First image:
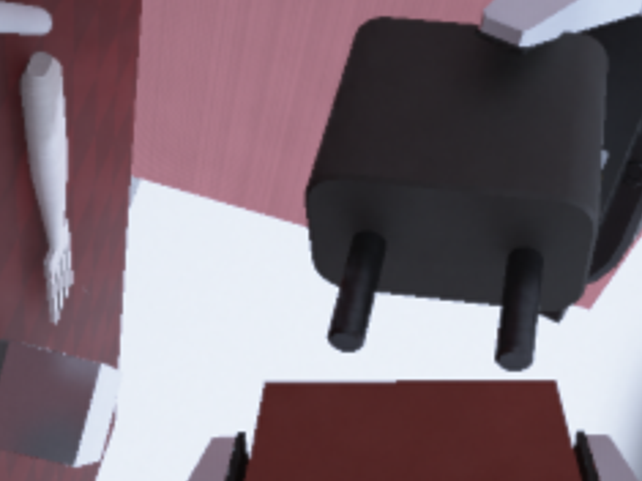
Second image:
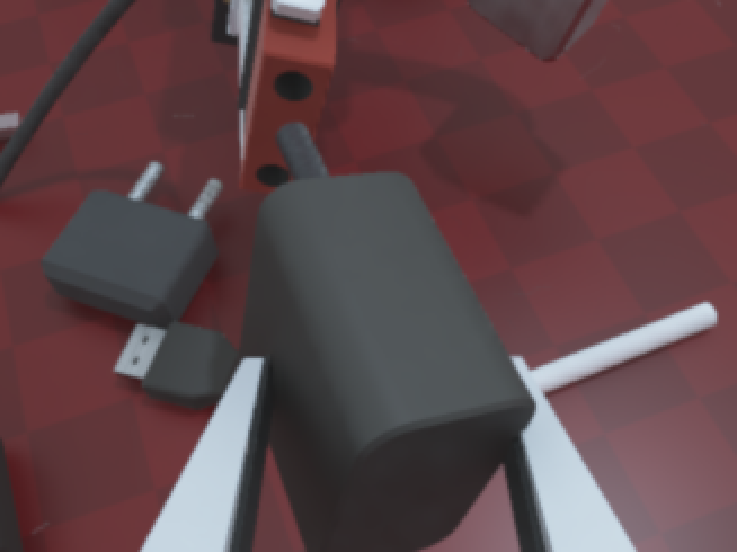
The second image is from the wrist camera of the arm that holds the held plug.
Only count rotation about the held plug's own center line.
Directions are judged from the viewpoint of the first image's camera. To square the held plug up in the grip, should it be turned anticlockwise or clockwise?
clockwise
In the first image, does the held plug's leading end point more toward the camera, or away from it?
toward
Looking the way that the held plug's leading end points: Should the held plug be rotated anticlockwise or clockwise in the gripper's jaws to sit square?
anticlockwise
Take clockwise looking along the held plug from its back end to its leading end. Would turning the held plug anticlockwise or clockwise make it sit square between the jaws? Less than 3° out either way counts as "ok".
anticlockwise
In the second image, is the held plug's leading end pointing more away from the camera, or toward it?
away
